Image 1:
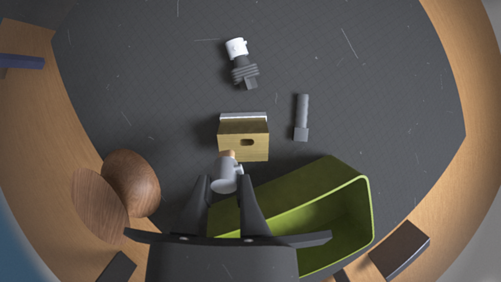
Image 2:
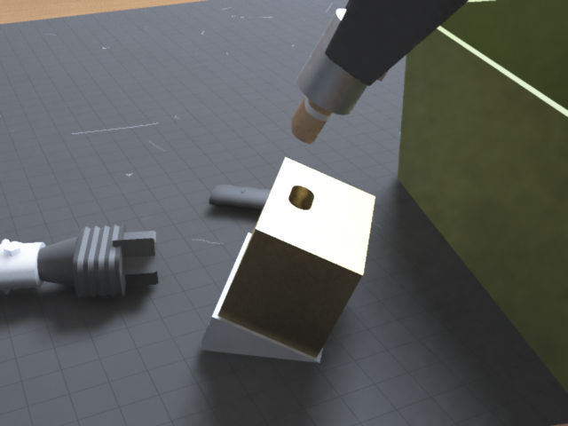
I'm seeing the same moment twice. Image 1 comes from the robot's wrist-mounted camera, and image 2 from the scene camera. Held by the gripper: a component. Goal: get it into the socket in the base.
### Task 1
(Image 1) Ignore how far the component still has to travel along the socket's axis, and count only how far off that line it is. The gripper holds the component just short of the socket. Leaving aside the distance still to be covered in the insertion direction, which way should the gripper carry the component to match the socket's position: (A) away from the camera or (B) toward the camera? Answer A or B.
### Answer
A

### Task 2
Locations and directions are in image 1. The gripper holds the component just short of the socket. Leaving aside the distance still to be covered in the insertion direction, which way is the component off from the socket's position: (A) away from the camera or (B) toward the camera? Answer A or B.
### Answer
B

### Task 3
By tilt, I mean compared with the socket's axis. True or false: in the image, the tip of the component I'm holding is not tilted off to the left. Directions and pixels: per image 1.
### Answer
False

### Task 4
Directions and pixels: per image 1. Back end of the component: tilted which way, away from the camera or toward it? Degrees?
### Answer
Away from the camera, 7°

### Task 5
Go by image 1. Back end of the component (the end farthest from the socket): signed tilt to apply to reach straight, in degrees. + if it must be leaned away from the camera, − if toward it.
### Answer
-7°

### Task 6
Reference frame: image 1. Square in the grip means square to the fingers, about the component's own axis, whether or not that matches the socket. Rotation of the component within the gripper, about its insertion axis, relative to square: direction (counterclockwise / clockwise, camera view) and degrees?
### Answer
counterclockwise, 10°

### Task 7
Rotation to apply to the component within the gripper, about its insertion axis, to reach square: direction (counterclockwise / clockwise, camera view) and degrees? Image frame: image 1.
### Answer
clockwise, 10°

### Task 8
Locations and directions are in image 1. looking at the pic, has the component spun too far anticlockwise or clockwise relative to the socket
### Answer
anticlockwise

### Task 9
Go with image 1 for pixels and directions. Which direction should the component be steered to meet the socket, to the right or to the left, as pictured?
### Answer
It should be steered to the right.

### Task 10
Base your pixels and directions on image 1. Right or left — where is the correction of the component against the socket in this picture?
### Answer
Right

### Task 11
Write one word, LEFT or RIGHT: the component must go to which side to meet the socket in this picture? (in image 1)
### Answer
RIGHT
